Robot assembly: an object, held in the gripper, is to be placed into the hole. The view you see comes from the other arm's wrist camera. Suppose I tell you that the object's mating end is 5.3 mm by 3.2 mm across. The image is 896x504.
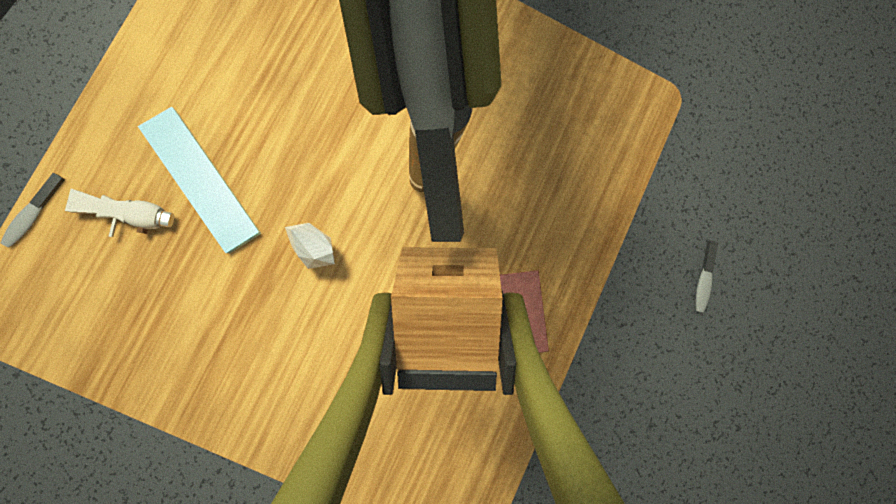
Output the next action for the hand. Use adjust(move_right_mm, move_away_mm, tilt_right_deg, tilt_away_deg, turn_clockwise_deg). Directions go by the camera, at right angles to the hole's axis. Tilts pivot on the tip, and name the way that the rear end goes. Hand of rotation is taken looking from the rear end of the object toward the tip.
adjust(0.0, 3.1, 7, -3, -10)
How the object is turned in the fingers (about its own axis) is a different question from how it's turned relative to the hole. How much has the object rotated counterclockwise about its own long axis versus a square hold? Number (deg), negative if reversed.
2.6
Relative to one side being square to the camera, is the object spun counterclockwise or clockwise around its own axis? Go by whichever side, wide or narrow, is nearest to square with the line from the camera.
Clockwise
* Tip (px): [448, 238]
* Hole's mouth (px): [447, 270]
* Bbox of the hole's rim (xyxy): [431, 264, 463, 276]
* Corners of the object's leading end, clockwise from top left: [435, 234], [464, 233], [461, 241], [431, 242]
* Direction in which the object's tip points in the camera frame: [0.12, 0.88, 0.46]
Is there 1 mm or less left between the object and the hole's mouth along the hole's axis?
No
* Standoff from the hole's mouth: 9 mm
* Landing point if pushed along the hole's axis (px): [448, 279]
